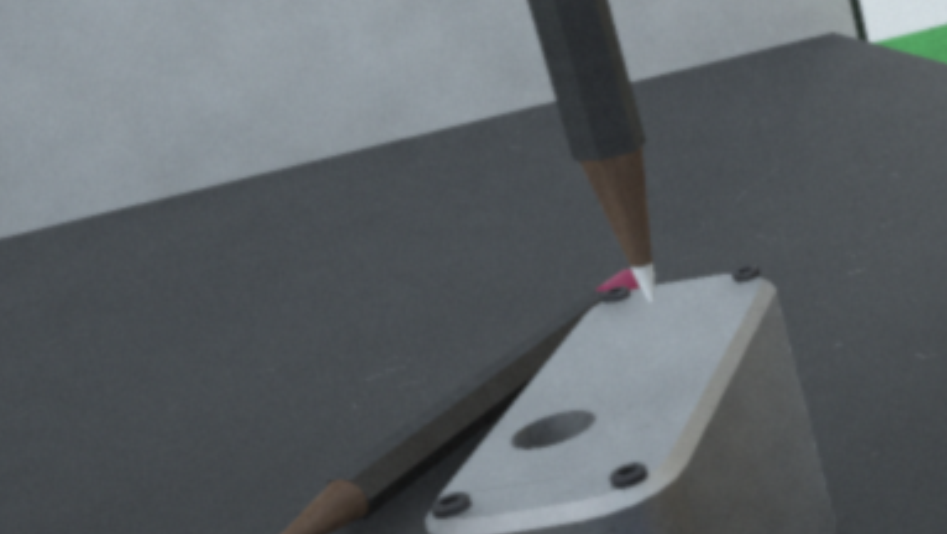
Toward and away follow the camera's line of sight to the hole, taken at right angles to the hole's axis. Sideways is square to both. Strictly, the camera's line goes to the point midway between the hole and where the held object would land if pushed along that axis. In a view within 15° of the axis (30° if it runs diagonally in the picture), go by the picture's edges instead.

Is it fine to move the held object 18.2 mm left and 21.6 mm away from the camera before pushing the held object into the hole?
No. That move goes the wrong way. Move the held object 18.2 mm left and 21.6 mm towards the camera. Then guide it straight in.
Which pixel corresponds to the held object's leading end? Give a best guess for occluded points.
(651, 300)
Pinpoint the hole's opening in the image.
(553, 429)
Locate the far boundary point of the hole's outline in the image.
(550, 415)
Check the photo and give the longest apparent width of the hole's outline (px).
89 px
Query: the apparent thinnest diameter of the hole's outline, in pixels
29 px
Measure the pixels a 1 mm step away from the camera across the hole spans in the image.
2.6
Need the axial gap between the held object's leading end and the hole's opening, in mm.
7.6 mm
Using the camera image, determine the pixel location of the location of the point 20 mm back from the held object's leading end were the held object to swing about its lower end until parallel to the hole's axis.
(618, 183)
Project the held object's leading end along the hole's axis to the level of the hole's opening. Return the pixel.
(664, 343)
